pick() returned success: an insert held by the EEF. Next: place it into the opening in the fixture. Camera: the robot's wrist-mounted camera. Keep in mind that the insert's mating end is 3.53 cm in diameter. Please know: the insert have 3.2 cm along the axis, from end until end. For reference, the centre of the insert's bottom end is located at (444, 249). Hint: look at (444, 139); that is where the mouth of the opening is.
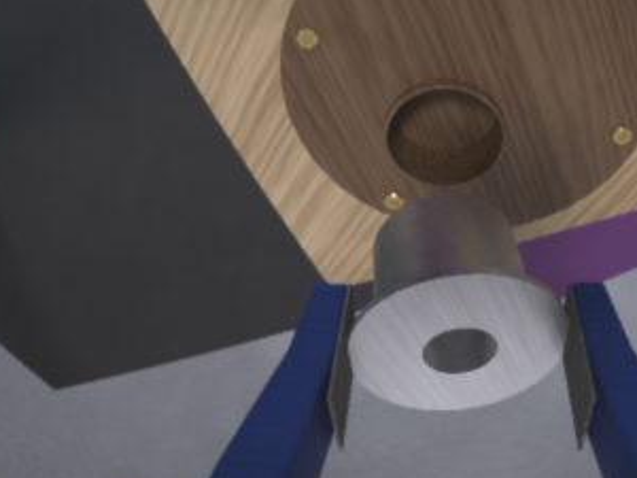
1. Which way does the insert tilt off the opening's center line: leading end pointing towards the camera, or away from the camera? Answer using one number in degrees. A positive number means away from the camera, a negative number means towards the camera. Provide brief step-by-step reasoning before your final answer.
If it were straight, the insert would be seen about 44° from end-on
It's seen about 44° from end-on
Its tail end leans 44 - 44 = 0°
Final answer: 0
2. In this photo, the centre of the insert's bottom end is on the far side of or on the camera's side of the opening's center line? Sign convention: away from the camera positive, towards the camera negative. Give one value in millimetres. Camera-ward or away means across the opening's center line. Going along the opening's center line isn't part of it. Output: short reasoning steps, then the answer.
Leading end at (444, 249), opening at (444, 139)
Gap along the axis ≈ 48.7 mm
Pushed straight in, it lands at (445, 139)
Its miss has a component of 0.0 px towards the camera
Scale that way ≈ 2.68 px/mm
Offset = 0.0 / 2.68 = 0.0 mm
Final answer: 0.0
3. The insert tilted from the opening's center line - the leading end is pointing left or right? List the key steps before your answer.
Leading end at (444, 249)
30 mm back along its center line: (459, 346)
If it were straight, that would be at (443, 347)
The difference has a component of 15.8 px right
At about 4.69 px/mm, that's 15.8 / 4.69 = 3.4 mm
Its tail end leans asin(3.4 / 30) = 7° that way, so its leading end points left
Final answer: Left
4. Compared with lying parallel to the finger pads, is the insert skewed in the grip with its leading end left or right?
Left
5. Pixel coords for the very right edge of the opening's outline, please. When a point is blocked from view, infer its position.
(502, 140)
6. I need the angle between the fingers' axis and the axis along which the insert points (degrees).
9 deg
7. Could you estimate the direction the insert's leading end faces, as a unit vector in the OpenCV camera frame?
[-0.11, -0.60, 0.79]
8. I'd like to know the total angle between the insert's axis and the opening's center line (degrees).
6 deg
